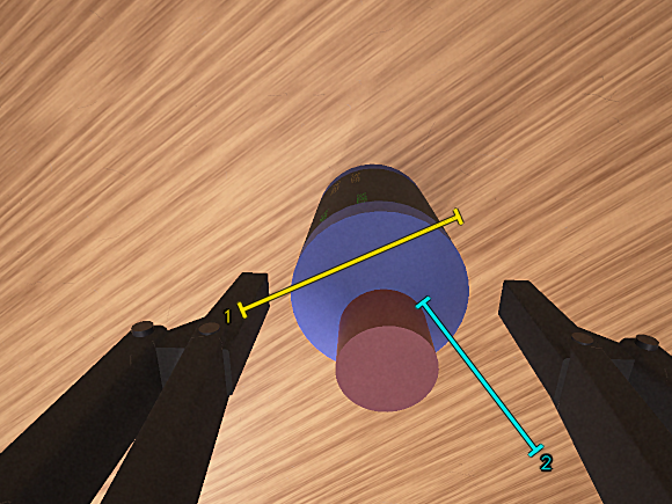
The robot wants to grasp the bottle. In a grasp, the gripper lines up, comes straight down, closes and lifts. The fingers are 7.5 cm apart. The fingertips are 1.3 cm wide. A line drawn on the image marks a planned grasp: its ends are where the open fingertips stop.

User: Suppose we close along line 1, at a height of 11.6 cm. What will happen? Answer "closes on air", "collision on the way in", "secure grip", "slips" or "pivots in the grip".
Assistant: slips
